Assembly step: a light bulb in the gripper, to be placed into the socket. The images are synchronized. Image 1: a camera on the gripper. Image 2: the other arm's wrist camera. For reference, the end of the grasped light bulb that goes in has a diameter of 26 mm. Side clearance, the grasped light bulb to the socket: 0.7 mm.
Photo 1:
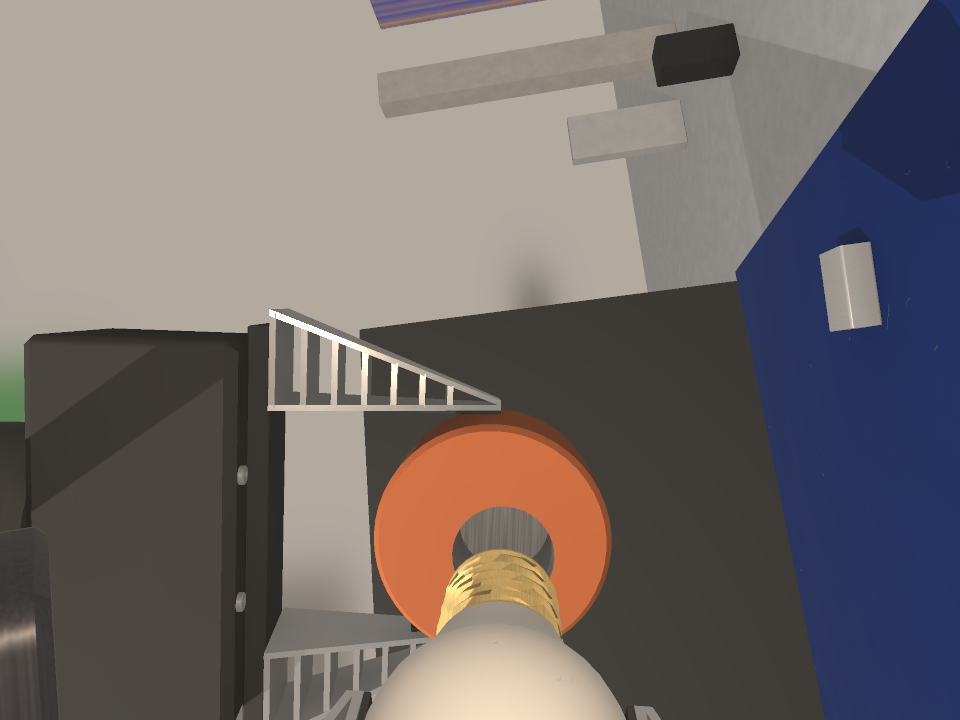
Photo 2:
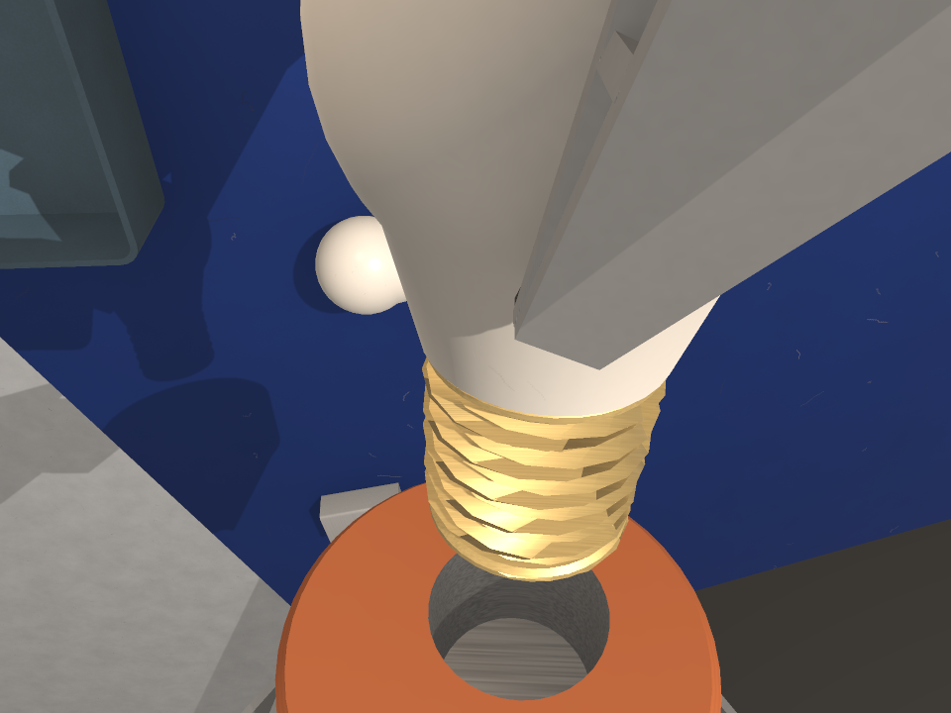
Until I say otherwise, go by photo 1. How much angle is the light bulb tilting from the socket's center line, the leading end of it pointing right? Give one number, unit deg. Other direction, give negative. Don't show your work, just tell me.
0
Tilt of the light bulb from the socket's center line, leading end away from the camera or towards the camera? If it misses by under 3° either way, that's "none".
none
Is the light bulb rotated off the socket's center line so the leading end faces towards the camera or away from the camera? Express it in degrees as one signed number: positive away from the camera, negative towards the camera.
-2
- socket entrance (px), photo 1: (503,556)
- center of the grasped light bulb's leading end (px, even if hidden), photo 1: (500,599)
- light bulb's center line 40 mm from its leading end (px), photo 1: (497,715)
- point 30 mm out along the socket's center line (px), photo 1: (501,608)
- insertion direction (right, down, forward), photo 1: [0.05, -0.08, 1.00]
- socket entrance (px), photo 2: (518,607)
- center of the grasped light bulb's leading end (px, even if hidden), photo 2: (526,498)
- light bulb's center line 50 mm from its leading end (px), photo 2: (575,85)
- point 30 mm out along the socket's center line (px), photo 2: (526,471)
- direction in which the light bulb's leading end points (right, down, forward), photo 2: [-0.03, 0.80, 0.60]
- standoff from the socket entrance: 25.2 mm
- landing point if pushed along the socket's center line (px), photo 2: (520,609)
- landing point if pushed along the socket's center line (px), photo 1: (502,557)
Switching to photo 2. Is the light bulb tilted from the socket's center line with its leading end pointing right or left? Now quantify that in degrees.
left, 2°
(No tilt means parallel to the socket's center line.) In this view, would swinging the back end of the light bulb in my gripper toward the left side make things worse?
No
